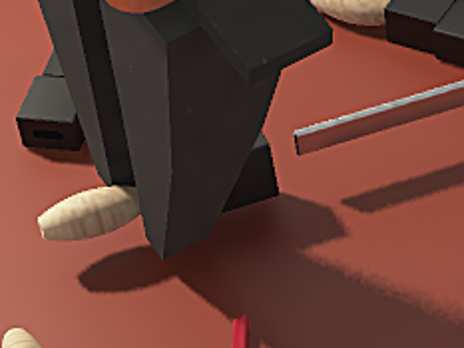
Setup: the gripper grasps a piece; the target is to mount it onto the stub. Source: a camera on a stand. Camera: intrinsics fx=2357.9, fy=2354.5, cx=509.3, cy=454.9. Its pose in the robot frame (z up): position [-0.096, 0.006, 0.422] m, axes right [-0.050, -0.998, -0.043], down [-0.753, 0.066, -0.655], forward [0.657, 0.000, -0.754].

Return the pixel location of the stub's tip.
(294, 144)
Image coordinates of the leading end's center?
(269, 160)
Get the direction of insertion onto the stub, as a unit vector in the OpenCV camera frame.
[0.92, -0.31, 0.22]
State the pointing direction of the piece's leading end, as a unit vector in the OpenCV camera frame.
[0.92, -0.31, 0.22]
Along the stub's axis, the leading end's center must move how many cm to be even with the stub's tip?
0.7 cm
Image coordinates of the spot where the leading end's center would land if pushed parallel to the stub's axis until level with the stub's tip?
(296, 152)
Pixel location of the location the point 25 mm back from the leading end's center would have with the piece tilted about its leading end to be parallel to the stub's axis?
(177, 188)
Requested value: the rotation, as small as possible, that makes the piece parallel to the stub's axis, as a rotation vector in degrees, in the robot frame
[0, 0, 0]
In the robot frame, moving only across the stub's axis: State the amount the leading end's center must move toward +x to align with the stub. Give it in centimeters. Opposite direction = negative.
0.0
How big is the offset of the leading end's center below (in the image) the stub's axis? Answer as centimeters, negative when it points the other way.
0.2
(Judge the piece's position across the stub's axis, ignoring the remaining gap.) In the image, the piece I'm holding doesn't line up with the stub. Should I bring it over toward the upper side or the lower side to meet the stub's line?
upper
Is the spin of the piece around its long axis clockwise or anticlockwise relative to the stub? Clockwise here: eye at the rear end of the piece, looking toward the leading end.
Anticlockwise
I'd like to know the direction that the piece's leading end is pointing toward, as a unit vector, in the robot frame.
[0.34, -0.94, 0.00]
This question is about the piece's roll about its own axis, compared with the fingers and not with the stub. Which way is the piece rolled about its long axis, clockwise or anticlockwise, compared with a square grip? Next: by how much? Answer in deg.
26° anticlockwise
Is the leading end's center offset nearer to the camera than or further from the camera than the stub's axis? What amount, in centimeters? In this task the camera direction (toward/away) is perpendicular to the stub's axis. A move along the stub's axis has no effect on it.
Can't tell exactly from this view: somewhere between 0.3 cm nearer and 0.9 cm further. I'd look again from closer, or from another side.
